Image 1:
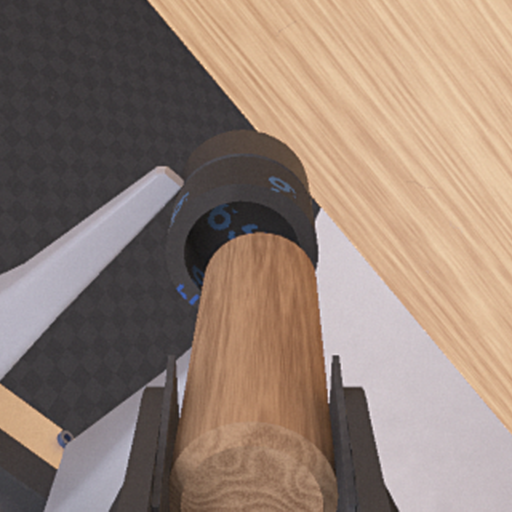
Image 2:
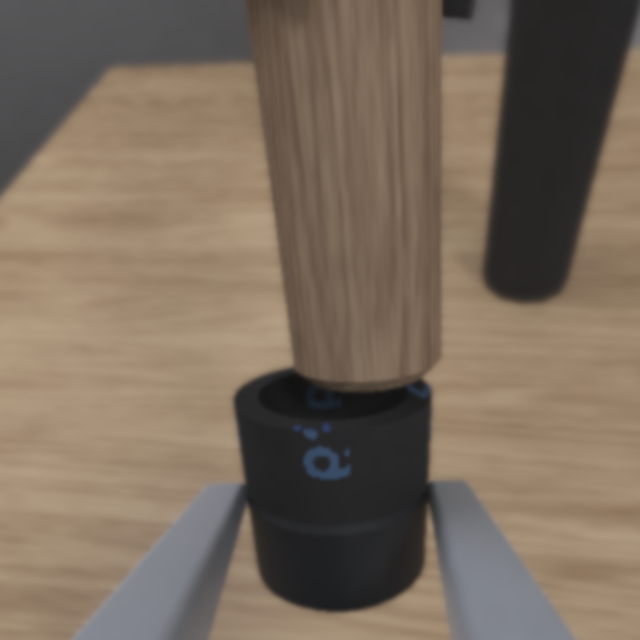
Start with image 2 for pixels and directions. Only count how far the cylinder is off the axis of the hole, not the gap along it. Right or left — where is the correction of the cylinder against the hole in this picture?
Left
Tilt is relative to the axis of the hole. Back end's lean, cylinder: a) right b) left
b
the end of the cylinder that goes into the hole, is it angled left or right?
right
